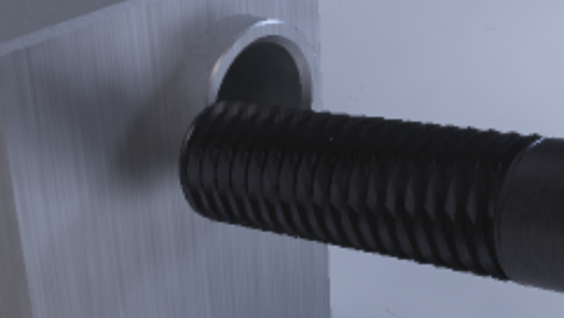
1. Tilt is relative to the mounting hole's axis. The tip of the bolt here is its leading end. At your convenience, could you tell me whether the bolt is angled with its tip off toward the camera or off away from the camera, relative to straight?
Away
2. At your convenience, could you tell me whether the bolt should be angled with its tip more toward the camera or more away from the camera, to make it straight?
Toward
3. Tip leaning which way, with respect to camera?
Away from the camera.
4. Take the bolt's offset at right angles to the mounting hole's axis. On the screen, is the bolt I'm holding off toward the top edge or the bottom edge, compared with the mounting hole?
bottom
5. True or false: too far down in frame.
True
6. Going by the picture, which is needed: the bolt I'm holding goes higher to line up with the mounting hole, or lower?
higher
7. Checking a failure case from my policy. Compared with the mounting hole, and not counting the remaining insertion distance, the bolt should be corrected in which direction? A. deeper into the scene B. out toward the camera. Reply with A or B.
A
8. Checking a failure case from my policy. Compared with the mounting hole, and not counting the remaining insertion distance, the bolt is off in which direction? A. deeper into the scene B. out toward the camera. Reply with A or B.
B
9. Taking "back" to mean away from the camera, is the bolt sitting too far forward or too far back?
too far forward
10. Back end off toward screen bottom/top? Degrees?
Toward screen top, 5°
